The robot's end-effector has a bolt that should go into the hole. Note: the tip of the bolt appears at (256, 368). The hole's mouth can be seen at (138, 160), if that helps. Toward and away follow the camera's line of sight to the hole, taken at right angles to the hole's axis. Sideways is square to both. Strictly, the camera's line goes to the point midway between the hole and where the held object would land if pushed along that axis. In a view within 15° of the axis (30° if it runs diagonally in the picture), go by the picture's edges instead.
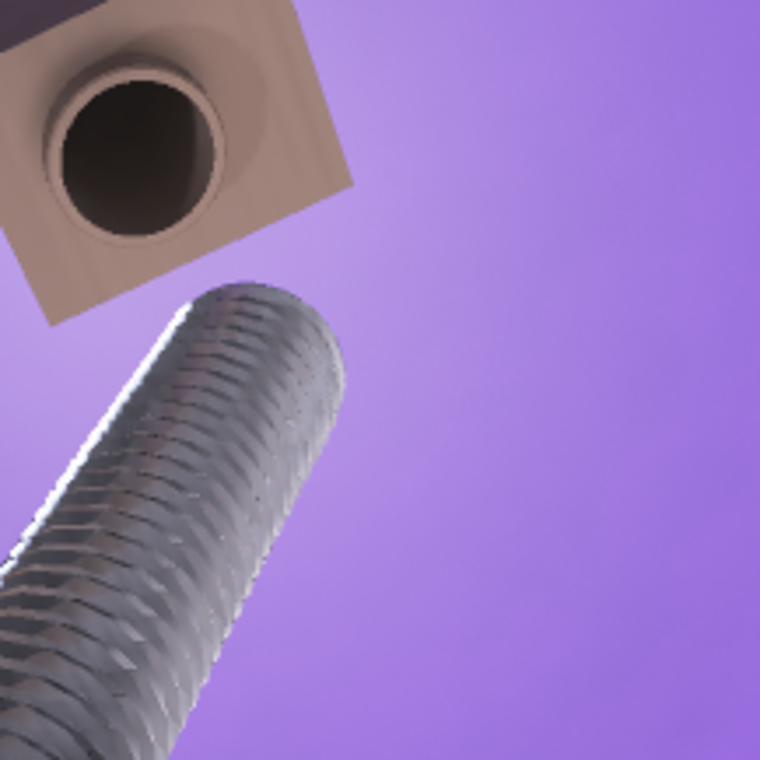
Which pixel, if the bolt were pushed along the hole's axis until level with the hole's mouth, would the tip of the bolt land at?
(154, 169)
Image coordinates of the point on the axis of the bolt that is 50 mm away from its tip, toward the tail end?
(98, 632)
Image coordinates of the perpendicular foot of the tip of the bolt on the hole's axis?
(236, 358)
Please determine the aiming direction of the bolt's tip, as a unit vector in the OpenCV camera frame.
[0.30, -0.60, 0.74]
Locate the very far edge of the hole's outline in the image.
(171, 226)
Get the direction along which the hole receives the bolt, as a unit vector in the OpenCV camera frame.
[-0.18, -0.61, 0.78]
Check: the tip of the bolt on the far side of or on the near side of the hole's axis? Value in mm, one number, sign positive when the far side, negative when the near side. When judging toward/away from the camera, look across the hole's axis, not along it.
2.1
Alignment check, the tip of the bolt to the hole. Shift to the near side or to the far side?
Near side
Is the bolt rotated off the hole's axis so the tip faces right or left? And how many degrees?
Right, 25°
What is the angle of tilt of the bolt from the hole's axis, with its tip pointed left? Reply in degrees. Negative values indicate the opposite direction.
-25
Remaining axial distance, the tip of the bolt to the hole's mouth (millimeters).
59.6 mm
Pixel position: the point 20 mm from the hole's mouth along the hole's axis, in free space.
(166, 217)
